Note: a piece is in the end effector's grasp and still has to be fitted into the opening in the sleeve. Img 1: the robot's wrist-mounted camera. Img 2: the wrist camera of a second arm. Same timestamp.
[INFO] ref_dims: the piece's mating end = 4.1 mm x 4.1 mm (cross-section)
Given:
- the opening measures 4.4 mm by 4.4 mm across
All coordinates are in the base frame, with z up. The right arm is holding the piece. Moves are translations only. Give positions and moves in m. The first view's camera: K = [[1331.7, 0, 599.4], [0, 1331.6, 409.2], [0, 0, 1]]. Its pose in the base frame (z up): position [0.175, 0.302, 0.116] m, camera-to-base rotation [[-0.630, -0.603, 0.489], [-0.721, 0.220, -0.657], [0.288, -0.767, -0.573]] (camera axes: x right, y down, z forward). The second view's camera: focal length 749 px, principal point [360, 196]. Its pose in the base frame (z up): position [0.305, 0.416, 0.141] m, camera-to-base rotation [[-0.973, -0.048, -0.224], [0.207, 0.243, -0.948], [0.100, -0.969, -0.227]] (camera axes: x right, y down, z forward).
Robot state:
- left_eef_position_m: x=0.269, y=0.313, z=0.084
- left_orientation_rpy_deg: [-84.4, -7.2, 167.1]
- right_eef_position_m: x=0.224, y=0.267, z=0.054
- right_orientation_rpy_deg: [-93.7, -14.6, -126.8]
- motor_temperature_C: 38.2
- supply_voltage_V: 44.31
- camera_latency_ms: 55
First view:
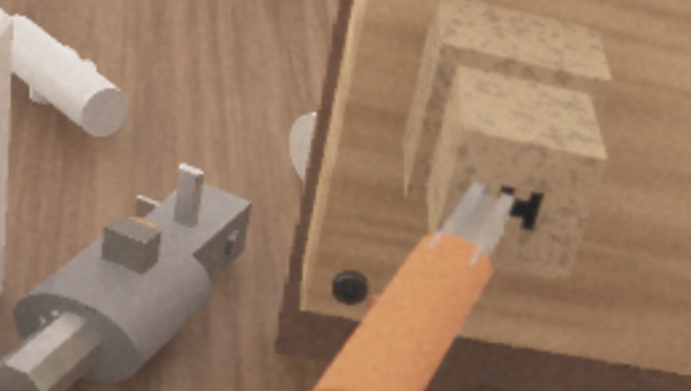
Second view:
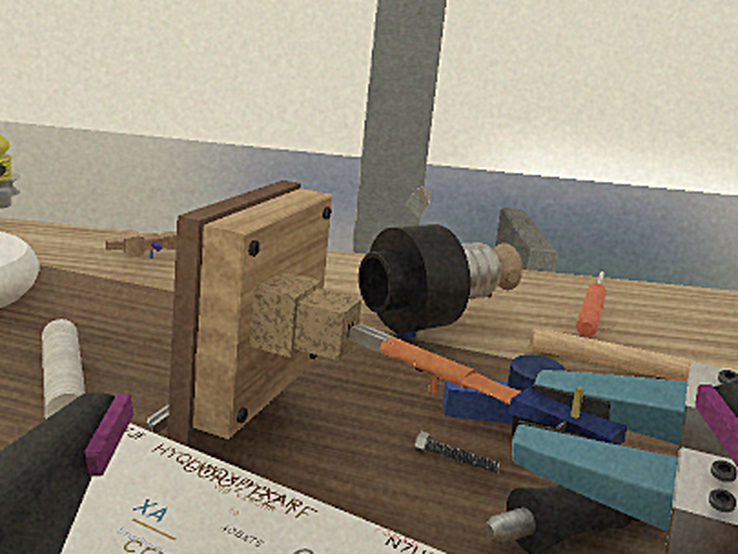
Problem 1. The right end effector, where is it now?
x=0.224, y=0.267, z=0.054
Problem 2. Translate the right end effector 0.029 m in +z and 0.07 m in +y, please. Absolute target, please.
x=0.224, y=0.337, z=0.083
